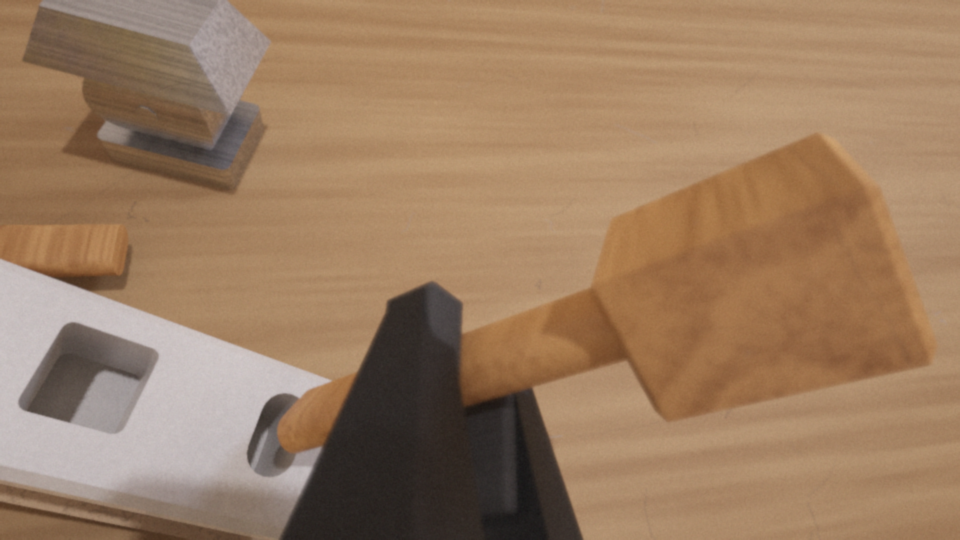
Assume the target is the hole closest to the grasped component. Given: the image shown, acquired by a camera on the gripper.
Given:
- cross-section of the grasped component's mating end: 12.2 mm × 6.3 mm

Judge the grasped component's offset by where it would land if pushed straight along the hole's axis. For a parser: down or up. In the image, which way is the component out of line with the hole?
up

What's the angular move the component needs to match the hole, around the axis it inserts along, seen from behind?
28 degrees counterclockwise

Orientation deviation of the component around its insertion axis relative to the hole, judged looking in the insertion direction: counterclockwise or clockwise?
clockwise

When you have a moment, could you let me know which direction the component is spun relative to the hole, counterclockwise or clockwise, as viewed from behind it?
Clockwise

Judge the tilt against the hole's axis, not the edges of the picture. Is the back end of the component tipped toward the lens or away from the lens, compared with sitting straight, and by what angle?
Away from the lens, 20°

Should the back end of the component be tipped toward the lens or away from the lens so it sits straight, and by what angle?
Toward the lens, 20°

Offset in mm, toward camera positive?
-1.7 mm

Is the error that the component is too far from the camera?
Yes

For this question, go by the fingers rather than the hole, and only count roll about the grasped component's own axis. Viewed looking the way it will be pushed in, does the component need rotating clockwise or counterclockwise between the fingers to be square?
counterclockwise

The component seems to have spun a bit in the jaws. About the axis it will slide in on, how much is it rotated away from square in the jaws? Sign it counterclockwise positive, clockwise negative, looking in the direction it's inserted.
-30°

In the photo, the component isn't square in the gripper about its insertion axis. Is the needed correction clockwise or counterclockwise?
Counterclockwise
